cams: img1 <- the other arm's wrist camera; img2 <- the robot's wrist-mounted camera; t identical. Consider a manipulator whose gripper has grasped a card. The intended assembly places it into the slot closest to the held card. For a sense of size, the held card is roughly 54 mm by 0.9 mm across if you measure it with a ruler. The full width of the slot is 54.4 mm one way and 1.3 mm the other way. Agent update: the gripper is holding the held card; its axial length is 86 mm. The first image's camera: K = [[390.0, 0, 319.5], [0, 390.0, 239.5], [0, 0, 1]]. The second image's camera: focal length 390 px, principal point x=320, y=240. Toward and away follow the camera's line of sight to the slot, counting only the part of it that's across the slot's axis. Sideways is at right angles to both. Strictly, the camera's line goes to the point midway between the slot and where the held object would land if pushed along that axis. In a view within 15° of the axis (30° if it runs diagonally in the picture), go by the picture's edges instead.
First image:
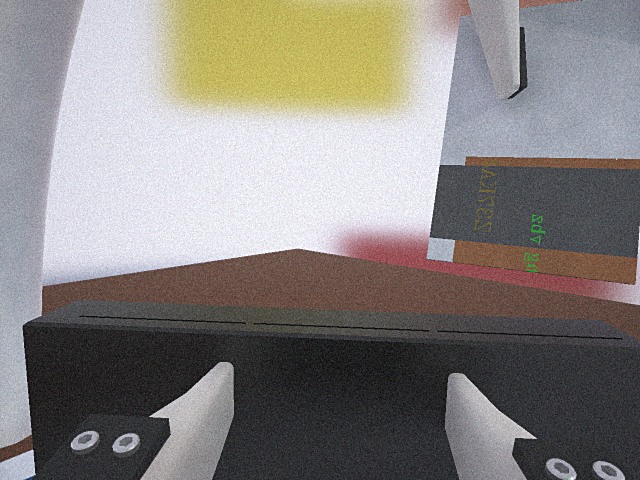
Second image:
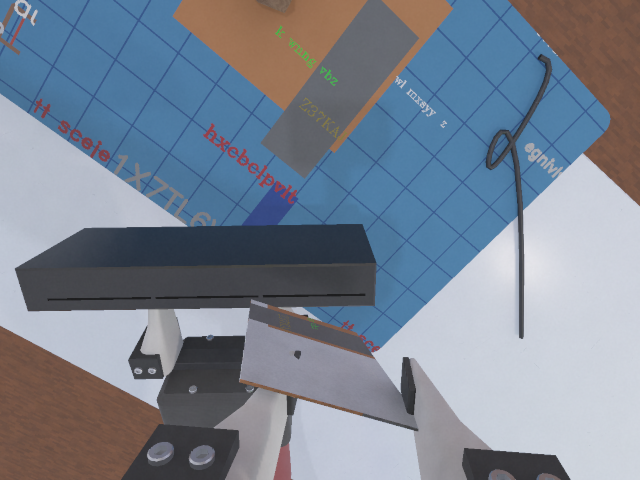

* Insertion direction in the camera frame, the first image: [-0.02, 0.99, 0.14]
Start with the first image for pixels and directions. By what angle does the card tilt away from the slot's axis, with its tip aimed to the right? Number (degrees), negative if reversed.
-1
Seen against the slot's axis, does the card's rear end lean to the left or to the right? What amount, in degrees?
1° right
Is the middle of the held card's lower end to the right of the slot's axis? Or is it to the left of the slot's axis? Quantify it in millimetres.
3.8 mm left
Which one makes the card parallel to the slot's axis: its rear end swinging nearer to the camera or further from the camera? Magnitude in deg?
17° nearer
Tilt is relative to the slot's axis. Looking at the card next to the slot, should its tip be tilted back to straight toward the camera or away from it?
Its tip should be tilted back away from the camera.
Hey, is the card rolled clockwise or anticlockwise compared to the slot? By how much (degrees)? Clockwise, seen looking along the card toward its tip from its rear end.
22° clockwise
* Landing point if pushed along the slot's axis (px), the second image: x=305, y=297
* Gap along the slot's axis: 19.7 mm
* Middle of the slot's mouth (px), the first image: x=528, y=334
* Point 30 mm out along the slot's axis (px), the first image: x=538, y=236
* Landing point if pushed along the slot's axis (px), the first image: x=514, y=335
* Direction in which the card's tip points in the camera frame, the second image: [-0.14, -0.09, 0.99]
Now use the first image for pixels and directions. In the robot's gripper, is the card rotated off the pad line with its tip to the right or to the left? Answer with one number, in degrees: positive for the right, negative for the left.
-13
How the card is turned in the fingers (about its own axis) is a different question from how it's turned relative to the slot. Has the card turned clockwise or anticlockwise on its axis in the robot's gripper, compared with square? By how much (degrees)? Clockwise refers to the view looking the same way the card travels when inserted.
18° clockwise
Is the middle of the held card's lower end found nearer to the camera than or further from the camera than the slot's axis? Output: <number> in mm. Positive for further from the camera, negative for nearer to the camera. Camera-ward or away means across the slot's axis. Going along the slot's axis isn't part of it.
-2.7
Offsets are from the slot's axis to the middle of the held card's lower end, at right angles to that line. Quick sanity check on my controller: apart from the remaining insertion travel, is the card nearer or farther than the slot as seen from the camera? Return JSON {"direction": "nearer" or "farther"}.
{"direction": "nearer"}
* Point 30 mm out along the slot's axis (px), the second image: x=314, y=327
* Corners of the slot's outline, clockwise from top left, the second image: x=264, y=295, x=363, y=293, x=363, y=295, x=264, y=297
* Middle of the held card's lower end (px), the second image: x=304, y=317
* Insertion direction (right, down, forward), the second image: [-0.01, -0.35, 0.94]
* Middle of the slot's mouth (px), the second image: x=314, y=295
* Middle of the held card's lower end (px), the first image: x=520, y=270
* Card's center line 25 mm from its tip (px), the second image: x=310, y=333
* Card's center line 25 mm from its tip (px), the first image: x=529, y=188
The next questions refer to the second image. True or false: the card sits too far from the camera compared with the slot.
True
